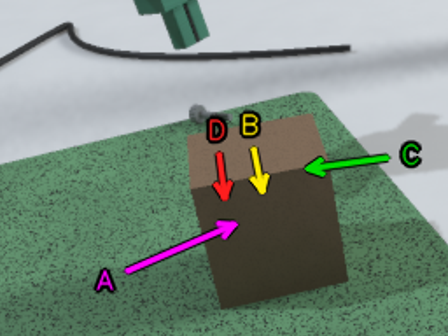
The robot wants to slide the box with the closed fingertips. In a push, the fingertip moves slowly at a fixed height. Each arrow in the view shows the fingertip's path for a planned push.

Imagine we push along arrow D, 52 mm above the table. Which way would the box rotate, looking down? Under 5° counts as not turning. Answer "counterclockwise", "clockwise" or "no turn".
counterclockwise
